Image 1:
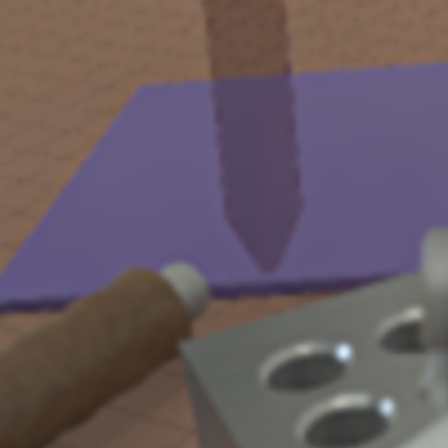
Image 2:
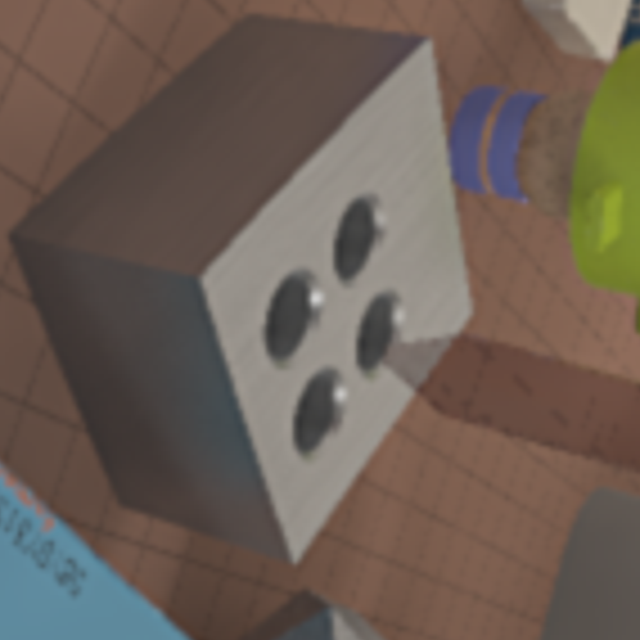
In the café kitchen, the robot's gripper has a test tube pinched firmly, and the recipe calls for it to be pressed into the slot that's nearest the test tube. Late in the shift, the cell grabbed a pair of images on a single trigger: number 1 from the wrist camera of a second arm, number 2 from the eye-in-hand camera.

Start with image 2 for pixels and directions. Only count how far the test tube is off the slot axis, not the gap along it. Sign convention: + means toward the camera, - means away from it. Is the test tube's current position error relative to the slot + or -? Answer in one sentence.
The error is +.
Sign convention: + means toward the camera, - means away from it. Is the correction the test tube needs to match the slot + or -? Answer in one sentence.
The correction is -.
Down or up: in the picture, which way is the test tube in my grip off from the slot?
down
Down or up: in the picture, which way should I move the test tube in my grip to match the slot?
up
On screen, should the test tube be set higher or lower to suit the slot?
higher
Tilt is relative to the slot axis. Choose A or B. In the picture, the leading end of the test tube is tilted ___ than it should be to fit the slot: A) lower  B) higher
B
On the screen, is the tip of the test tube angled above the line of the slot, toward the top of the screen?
Yes
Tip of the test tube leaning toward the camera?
Yes
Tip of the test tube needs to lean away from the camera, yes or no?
Yes
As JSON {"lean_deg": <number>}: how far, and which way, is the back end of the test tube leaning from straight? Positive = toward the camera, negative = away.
{"lean_deg": -6}
